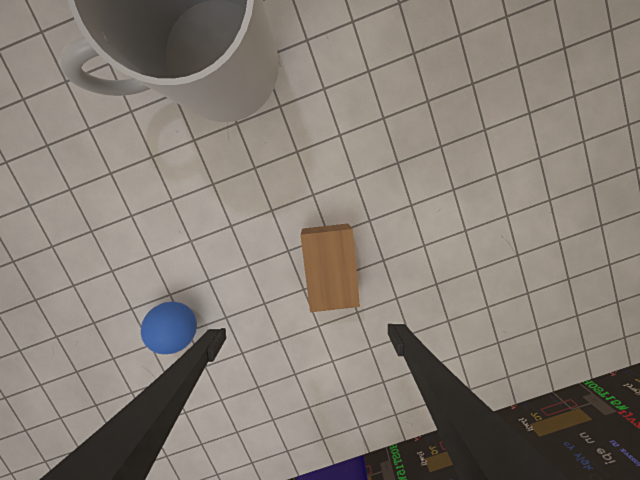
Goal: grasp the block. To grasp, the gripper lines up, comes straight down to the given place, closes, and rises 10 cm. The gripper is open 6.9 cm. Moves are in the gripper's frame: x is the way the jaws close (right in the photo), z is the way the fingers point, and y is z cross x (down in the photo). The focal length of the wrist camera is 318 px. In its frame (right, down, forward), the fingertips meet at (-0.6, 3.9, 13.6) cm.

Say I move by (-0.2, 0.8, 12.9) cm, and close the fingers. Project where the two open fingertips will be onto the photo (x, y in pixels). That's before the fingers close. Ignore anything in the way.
(267, 269) and (350, 267)

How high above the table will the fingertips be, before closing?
1.7 cm

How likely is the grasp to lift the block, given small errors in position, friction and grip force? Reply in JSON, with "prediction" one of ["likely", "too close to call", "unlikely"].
{"prediction": "unlikely"}

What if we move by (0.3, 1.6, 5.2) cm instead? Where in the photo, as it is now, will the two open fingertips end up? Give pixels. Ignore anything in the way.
(257, 317) and (372, 314)

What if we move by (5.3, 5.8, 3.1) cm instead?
(344, 400) and (466, 396)
